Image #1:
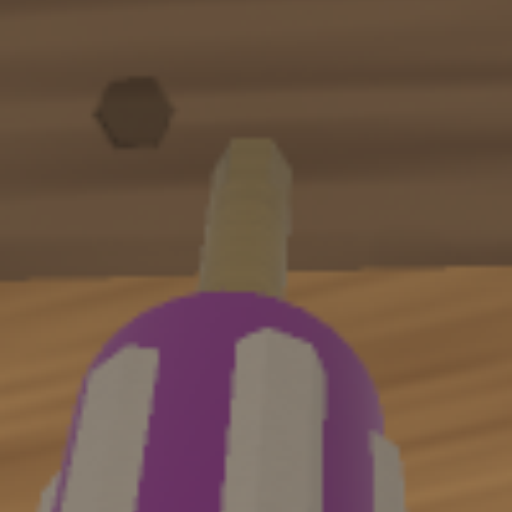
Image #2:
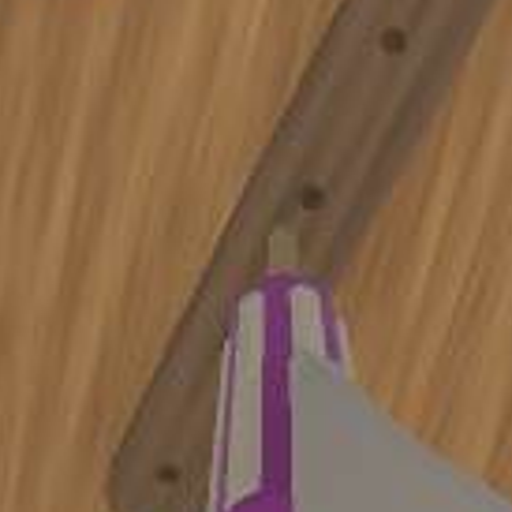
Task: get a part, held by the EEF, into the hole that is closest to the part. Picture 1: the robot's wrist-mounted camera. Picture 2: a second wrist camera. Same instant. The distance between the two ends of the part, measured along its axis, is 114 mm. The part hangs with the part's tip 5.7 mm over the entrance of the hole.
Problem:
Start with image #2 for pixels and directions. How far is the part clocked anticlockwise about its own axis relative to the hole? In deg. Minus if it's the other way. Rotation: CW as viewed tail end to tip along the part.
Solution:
-2

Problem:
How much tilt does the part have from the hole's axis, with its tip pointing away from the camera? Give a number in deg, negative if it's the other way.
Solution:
0

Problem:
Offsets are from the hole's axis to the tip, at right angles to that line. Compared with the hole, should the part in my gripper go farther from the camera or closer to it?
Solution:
It should go closer to the camera.

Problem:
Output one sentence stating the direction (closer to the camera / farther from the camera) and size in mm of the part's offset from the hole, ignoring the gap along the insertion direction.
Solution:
The part is 6 mm farther from the camera.
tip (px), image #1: [252, 169]
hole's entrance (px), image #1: [134, 114]
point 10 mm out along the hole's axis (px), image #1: [124, 158]
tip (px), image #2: [281, 236]
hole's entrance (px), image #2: [310, 198]
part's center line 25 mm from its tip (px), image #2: [283, 277]
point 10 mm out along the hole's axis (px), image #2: [312, 211]
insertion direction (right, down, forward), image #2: [0.00, -0.43, 0.90]
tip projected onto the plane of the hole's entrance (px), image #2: [281, 228]
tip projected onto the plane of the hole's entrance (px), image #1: [255, 144]

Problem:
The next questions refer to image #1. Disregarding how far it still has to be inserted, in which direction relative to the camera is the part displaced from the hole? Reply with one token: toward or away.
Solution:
away

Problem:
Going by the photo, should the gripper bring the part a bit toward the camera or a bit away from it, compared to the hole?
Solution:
A bit toward the camera, 1 mm.

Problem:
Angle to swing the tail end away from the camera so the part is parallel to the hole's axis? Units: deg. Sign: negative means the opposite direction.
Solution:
0
